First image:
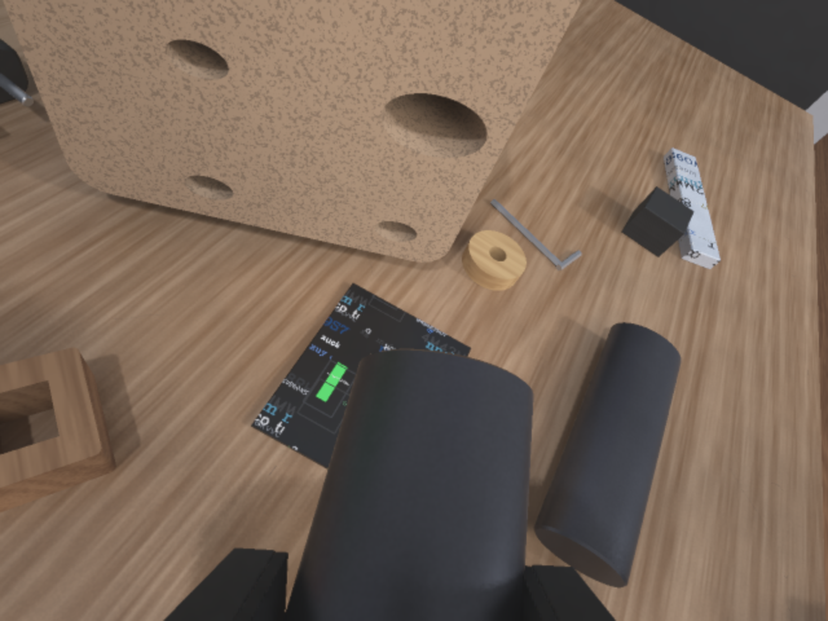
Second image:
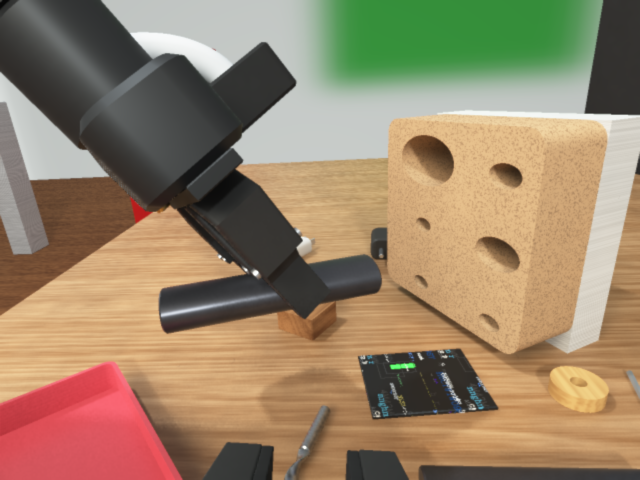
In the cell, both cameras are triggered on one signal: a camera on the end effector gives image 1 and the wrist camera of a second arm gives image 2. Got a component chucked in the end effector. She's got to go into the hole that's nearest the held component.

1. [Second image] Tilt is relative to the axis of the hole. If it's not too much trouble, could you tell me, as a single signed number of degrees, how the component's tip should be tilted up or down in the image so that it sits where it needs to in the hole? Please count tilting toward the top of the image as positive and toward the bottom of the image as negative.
+4°
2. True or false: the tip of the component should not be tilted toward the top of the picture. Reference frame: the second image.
False
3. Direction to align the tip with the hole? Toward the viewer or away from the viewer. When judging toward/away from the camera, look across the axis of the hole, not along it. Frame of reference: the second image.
away
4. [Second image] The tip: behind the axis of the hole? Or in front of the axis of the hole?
in front
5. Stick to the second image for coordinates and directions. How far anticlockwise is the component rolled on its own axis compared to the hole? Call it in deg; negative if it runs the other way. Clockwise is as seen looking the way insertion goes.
15
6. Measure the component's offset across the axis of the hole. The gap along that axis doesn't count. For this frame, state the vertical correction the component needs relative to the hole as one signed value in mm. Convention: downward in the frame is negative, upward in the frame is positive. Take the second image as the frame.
-7.7 mm
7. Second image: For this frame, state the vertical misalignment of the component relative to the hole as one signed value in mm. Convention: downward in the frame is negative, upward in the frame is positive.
+7.7 mm
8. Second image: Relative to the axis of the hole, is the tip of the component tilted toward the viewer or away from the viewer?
toward
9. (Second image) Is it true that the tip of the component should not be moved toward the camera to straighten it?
Yes
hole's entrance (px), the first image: x=434, y=127
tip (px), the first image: x=445, y=378
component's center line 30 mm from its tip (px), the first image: x=415, y=546
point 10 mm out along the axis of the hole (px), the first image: x=434, y=148
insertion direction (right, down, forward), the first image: [0.05, -0.83, 0.55]
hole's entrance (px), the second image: x=496, y=254
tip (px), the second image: x=369, y=273
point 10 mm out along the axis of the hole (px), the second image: x=484, y=257
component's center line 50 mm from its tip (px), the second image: x=275, y=290
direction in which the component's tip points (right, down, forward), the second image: [0.96, -0.15, 0.24]
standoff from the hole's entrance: 90.8 mm
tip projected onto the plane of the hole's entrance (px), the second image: x=498, y=240
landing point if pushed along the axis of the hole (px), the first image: x=447, y=101
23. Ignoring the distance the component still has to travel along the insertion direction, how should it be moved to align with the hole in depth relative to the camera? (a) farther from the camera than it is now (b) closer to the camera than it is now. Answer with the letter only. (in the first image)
a
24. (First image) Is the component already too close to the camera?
Yes
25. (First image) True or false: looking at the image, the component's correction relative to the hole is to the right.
False
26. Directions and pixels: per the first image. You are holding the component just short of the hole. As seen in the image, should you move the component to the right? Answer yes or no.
No
